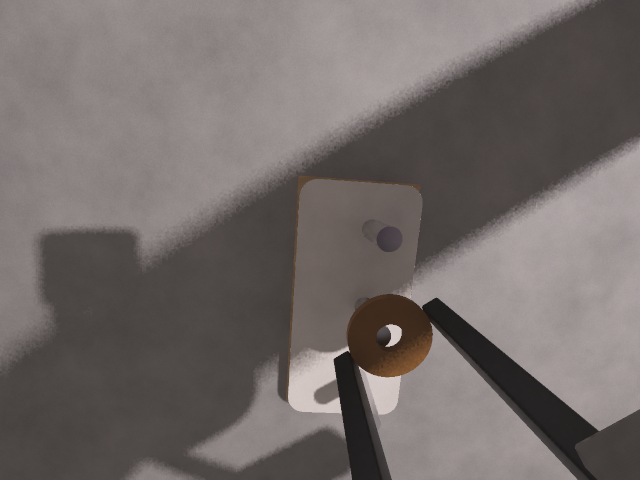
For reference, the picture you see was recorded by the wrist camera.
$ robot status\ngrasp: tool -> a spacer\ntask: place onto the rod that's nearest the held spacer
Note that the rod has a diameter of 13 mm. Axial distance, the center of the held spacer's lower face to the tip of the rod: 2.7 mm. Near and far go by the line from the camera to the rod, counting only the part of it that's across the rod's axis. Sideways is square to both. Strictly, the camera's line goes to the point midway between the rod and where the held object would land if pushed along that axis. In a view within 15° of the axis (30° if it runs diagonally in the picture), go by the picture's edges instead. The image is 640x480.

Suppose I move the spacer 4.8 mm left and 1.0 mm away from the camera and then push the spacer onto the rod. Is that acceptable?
Yes. It's already straight, so go ahead.
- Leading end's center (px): (387, 333)
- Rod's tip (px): (378, 336)
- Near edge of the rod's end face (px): (373, 326)
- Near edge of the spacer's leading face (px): (369, 298)
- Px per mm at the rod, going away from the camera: 1.8
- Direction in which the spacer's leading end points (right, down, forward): [-0.03, -0.16, 0.99]
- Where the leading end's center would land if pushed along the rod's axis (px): (386, 331)
